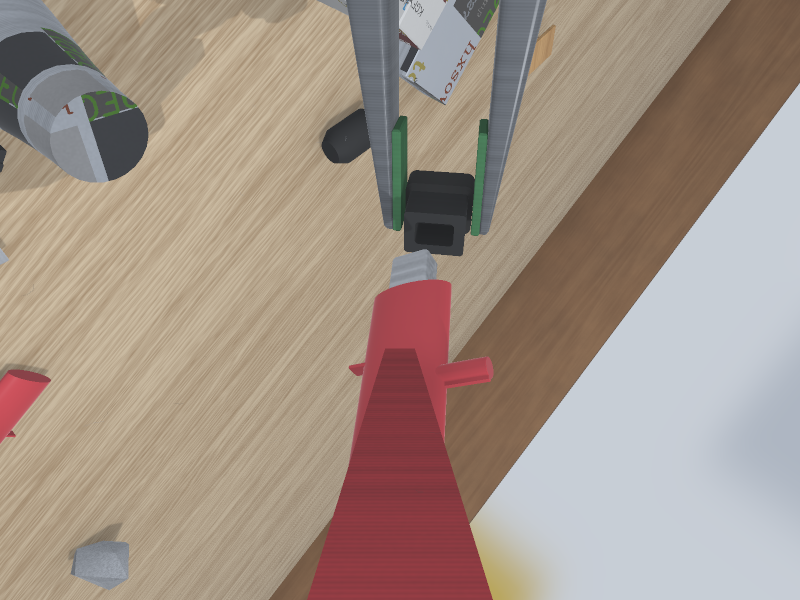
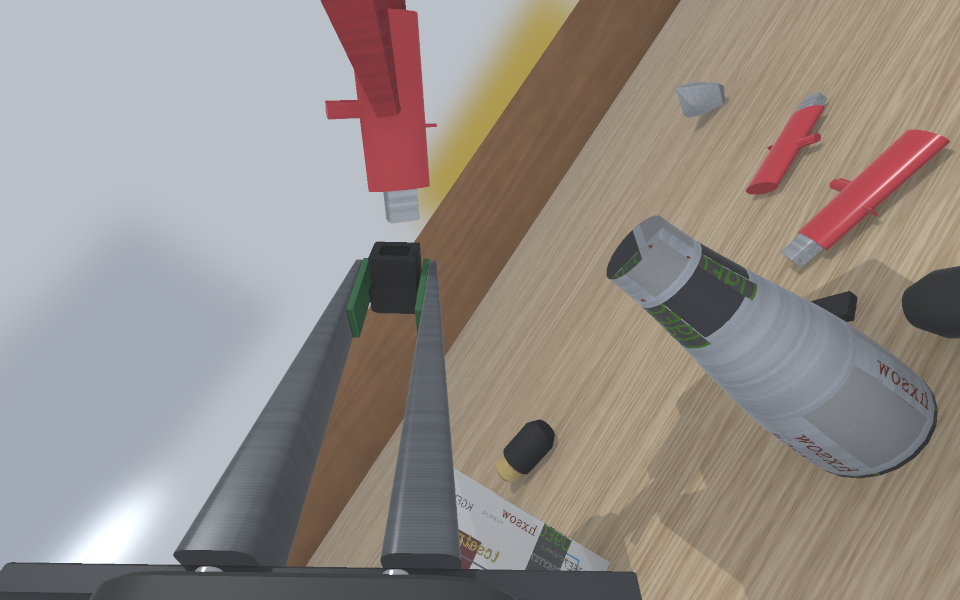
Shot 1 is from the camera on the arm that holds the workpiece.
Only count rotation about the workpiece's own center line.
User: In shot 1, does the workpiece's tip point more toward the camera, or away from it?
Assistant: away
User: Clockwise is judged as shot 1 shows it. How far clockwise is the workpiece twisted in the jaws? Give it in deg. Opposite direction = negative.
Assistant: -27
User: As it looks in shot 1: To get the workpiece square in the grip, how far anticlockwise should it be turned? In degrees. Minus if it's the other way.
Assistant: -27
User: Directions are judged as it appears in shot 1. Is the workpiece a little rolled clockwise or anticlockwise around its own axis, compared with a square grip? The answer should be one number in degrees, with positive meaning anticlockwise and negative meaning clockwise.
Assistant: 27
